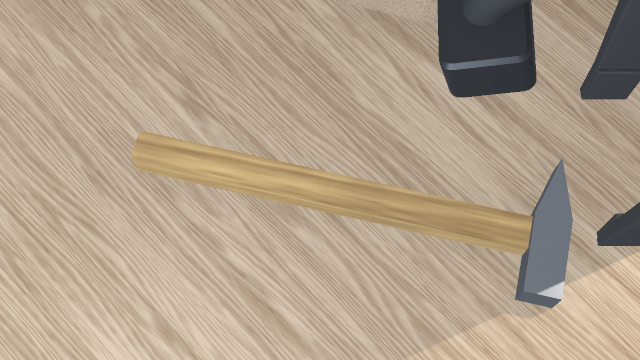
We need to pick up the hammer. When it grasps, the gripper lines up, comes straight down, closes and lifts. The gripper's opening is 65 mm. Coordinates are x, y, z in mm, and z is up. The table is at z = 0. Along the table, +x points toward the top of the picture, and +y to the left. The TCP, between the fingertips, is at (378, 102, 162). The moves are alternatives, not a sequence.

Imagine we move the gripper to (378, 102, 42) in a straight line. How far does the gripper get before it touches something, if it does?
All the way

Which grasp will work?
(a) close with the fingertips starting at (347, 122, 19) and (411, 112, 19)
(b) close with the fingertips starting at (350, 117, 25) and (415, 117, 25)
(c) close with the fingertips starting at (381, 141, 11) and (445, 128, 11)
(c)

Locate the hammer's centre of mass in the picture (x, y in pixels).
(511, 235)

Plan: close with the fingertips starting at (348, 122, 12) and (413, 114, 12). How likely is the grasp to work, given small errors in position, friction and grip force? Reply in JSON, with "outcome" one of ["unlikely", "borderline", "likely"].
{"outcome": "borderline"}

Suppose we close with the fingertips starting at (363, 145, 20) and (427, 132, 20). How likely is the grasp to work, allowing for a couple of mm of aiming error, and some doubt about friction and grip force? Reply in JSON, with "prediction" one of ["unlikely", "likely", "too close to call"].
{"prediction": "unlikely"}

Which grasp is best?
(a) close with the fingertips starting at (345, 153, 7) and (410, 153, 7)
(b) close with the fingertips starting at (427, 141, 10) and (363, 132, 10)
(b)

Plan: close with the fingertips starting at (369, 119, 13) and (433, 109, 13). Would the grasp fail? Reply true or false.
true

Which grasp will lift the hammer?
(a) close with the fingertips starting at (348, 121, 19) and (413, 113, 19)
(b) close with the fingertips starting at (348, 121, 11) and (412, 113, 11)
(b)

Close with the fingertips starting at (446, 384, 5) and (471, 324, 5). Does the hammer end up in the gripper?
No.

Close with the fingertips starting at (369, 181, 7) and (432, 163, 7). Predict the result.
It's held firmly, and lifts cleanly.

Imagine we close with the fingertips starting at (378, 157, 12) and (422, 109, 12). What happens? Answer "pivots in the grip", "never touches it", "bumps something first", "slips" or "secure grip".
secure grip
